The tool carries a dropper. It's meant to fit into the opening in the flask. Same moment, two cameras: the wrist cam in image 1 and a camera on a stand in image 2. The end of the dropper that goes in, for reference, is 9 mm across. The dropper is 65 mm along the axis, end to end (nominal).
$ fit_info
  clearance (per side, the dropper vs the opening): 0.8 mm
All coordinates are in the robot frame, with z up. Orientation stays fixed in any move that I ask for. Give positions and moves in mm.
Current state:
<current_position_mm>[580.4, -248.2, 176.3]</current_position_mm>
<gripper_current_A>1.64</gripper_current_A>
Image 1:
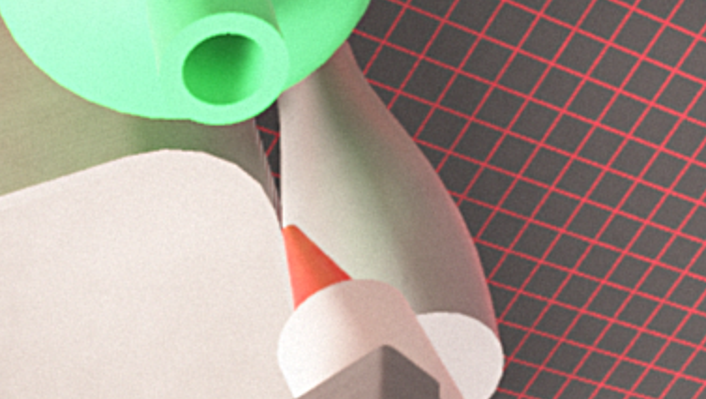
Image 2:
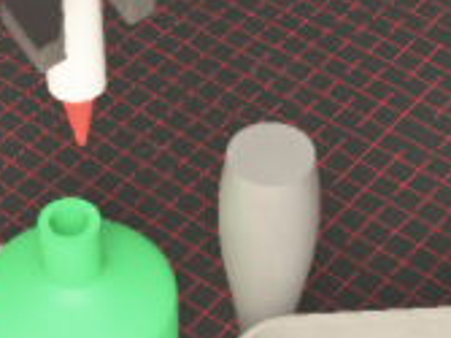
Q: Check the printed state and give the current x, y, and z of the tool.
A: [580.4, -248.2, 176.3]
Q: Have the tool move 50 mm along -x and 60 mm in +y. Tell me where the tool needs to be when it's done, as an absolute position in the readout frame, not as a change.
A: [530.4, -188.2, 176.3]
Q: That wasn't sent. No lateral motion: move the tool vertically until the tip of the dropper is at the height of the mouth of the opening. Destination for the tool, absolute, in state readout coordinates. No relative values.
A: [580.4, -248.2, 149.7]
